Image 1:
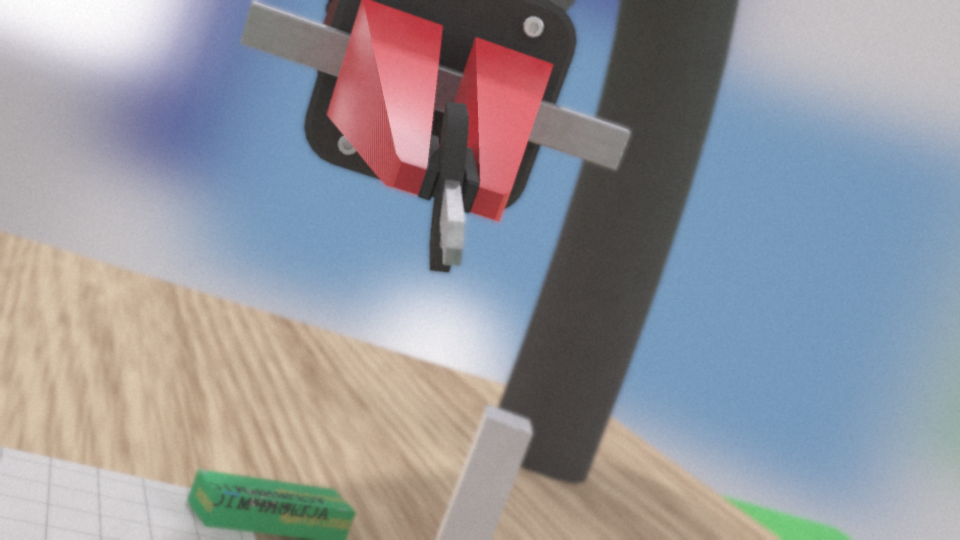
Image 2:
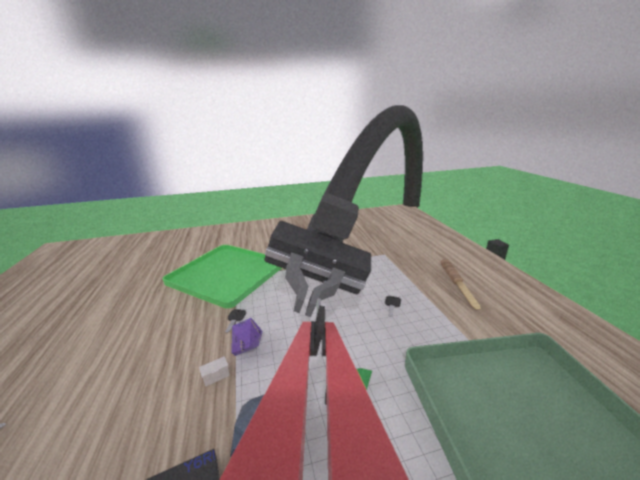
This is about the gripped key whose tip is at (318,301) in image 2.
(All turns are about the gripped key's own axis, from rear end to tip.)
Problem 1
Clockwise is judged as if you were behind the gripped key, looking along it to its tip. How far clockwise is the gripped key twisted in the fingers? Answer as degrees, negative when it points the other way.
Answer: +12
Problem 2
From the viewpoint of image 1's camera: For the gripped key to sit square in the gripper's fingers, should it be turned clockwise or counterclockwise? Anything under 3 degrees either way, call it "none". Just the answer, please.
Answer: clockwise
